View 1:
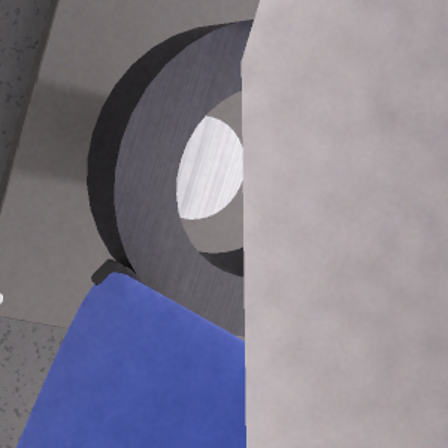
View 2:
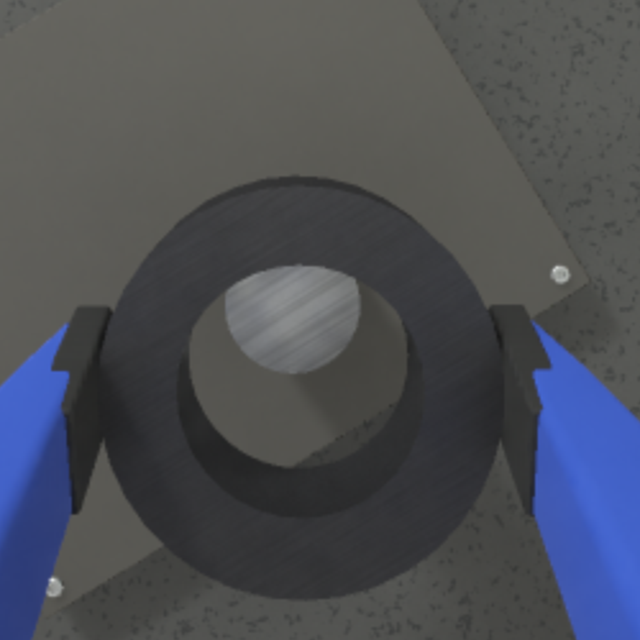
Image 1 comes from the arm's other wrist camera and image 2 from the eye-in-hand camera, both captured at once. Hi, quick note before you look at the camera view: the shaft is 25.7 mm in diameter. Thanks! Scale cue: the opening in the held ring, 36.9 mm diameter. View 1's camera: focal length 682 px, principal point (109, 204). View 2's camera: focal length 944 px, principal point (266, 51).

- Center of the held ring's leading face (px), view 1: (222, 169)
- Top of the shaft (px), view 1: (197, 168)
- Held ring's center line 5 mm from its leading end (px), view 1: (233, 173)
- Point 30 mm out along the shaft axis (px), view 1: (257, 191)
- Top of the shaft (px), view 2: (292, 304)
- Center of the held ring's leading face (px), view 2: (298, 356)
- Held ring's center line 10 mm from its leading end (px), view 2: (299, 373)
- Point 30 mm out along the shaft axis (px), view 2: (297, 342)
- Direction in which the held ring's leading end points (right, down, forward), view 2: [0.02, 0.05, 1.00]
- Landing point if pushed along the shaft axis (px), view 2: (294, 328)
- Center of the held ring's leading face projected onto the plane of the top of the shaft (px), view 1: (185, 156)
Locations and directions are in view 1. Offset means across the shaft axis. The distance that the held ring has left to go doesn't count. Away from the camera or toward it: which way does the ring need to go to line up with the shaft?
away
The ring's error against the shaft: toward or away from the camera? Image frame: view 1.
Toward
